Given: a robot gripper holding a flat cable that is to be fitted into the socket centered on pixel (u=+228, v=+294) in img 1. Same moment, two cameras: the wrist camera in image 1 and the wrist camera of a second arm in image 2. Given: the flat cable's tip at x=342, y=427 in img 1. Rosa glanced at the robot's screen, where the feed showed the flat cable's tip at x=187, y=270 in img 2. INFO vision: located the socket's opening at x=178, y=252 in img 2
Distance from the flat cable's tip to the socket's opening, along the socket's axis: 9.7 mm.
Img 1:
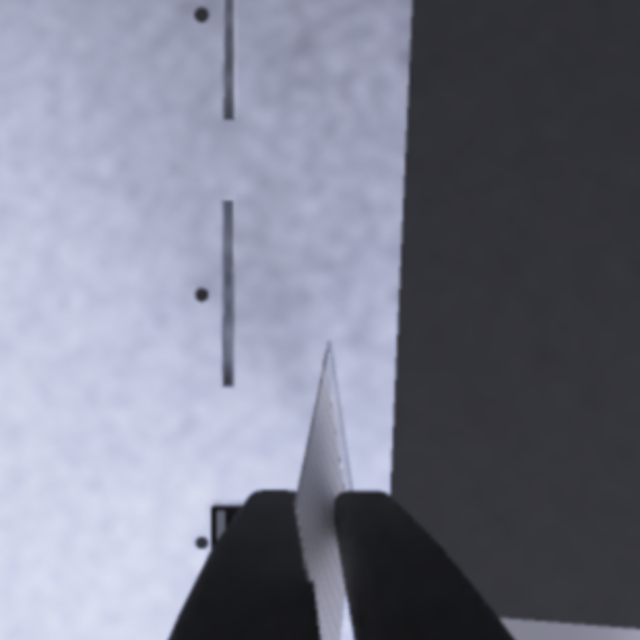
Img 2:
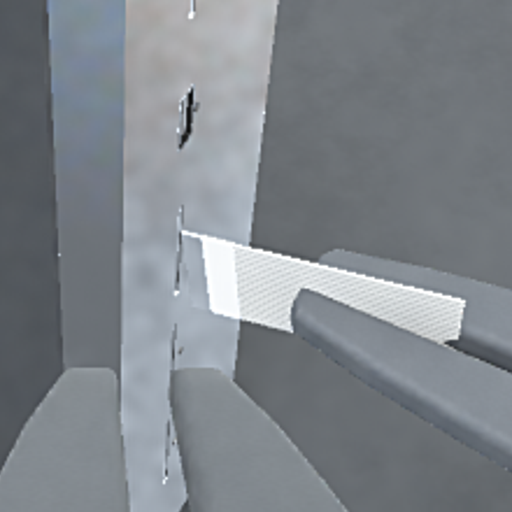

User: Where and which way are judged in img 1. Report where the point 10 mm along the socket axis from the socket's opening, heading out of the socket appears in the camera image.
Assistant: x=227, y=311

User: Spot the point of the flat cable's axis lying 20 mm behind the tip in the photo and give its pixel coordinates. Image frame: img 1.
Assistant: x=333, y=487

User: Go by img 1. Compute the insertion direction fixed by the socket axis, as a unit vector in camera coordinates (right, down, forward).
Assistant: [-0.03, -0.33, 0.94]

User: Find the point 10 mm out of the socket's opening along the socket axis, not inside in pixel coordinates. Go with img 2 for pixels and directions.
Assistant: x=221, y=270

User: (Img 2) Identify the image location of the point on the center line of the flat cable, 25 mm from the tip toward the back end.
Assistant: x=313, y=302

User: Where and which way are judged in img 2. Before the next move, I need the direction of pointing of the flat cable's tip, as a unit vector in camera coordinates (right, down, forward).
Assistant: [-0.92, -0.25, 0.29]

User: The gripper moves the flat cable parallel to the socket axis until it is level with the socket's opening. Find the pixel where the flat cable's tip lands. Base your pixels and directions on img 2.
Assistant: x=142, y=251

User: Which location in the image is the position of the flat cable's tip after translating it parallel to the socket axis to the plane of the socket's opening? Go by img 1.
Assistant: x=338, y=407

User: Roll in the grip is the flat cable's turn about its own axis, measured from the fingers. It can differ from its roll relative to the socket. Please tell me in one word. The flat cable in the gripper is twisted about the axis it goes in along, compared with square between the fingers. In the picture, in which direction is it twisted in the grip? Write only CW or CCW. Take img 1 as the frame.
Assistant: CCW

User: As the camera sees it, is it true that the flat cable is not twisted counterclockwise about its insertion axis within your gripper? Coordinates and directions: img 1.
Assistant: No

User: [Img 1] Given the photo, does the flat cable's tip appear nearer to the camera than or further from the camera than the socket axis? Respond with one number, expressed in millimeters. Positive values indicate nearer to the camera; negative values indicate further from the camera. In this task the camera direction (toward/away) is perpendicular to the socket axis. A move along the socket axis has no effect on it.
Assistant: -18.5

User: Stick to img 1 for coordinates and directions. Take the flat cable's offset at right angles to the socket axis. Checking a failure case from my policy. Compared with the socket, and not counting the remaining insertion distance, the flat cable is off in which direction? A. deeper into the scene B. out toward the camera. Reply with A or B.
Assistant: A

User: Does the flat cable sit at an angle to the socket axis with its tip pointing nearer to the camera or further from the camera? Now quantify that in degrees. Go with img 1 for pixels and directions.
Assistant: 3° nearer

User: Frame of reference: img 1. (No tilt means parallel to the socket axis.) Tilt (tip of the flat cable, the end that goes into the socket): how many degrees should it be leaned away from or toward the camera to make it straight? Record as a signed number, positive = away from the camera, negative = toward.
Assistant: 3°

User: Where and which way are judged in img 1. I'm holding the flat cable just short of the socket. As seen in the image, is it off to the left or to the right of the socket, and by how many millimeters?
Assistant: To the right, 14.0 mm

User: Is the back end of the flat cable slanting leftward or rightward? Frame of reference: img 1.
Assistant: It slants leftward.

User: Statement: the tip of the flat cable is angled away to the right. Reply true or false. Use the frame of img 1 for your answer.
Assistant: true

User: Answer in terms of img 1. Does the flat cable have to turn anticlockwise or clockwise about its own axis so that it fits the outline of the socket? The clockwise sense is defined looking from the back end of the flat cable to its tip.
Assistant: Clockwise
